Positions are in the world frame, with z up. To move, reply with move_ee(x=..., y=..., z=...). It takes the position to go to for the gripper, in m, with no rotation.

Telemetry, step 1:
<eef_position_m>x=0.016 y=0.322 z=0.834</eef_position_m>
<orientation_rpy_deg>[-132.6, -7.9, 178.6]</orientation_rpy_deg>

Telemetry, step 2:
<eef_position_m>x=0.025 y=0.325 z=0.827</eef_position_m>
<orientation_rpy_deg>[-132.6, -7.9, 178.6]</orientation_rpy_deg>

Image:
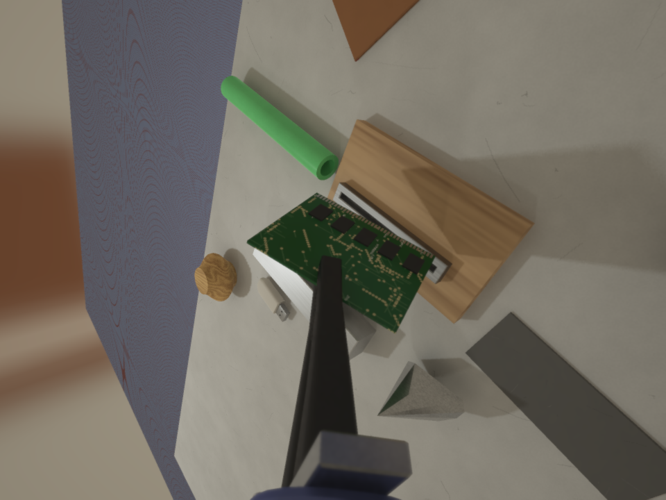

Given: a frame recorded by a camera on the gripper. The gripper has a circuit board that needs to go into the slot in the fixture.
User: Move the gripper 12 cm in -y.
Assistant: move_ee(x=0.025, y=0.205, z=0.827)
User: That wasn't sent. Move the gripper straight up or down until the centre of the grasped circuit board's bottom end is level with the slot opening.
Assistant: move_ee(x=0.025, y=0.325, z=0.813)
